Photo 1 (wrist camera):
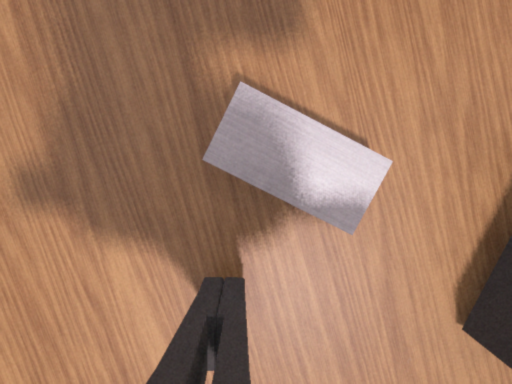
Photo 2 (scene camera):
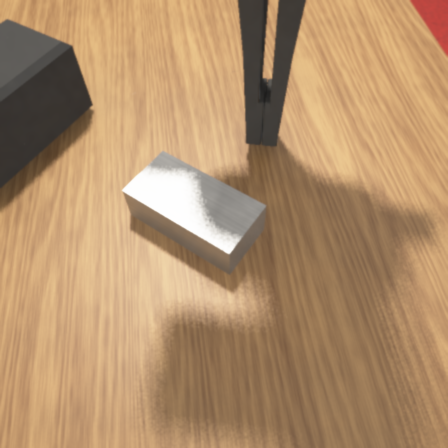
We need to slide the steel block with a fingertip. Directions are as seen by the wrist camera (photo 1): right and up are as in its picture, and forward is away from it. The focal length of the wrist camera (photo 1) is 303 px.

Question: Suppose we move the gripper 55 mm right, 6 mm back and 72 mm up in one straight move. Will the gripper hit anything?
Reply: Yes
